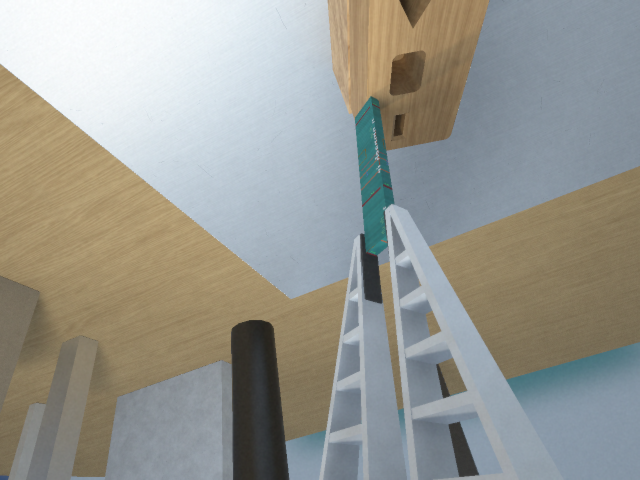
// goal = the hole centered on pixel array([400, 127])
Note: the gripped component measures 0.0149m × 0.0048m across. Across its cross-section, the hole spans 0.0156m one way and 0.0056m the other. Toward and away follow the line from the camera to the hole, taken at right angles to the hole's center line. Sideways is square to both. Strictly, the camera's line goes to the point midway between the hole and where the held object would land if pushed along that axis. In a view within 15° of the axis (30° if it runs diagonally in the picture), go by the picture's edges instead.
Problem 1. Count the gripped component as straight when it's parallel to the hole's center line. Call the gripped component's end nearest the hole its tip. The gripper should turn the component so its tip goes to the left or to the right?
So the tip goes to the left.
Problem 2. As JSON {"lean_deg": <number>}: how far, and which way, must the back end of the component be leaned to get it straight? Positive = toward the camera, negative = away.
{"lean_deg": -9}
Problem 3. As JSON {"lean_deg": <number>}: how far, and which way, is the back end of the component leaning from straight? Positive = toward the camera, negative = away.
{"lean_deg": 9}
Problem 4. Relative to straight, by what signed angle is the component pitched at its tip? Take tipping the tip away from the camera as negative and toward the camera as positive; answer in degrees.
-9°
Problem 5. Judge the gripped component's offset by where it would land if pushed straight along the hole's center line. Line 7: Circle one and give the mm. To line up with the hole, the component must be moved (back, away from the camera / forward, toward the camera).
Back, away from the camera, 23.9 mm
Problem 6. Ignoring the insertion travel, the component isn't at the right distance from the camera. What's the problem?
It's too close to the camera.
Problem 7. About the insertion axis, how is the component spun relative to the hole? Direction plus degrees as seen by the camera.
CW 34°
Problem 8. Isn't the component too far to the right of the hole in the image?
No
